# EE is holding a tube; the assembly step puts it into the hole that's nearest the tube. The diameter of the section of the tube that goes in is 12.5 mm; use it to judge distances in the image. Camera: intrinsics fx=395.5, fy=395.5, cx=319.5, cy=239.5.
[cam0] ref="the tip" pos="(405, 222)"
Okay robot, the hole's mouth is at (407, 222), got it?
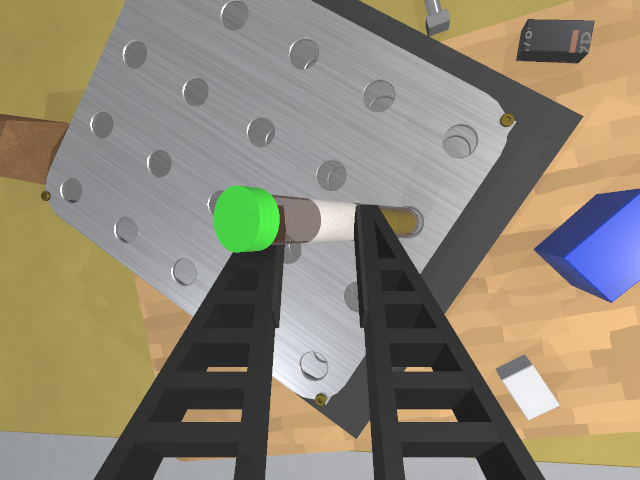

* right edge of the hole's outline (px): (423, 222)
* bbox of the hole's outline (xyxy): [391, 206, 423, 237]
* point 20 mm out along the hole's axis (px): (405, 222)
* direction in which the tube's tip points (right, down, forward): [0.58, -0.03, 0.82]
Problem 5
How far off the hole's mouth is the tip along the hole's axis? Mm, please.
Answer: Hard to tell when looking along the axis: roughly 0 to 7 mm. A look from the side would settle it.
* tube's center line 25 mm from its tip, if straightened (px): (402, 223)
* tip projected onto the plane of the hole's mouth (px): (405, 222)
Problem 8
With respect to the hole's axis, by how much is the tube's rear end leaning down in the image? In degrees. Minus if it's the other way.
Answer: -1
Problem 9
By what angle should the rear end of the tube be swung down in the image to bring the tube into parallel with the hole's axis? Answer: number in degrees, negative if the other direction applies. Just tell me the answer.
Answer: 1
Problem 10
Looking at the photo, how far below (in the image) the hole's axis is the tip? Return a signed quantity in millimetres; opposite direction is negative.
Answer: 0
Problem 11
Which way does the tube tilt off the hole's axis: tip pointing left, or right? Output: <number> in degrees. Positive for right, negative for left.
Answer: 21
